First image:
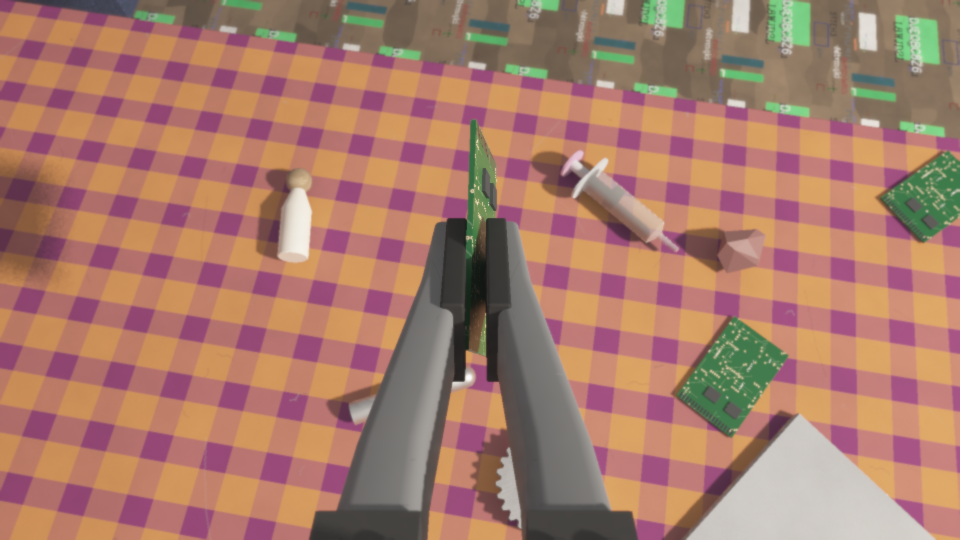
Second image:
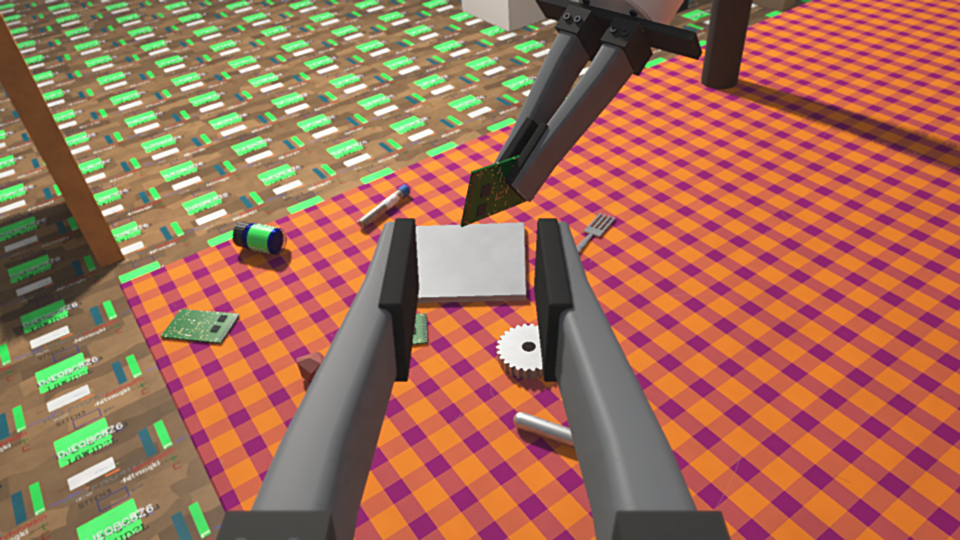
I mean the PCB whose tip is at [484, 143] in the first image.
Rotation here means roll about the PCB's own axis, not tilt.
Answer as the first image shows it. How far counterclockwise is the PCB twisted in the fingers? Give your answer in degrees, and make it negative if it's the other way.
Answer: 10
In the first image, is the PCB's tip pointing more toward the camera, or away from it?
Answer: away
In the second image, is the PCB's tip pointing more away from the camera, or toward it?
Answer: toward
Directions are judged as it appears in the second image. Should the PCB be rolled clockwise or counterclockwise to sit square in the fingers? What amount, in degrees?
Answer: 10° counterclockwise
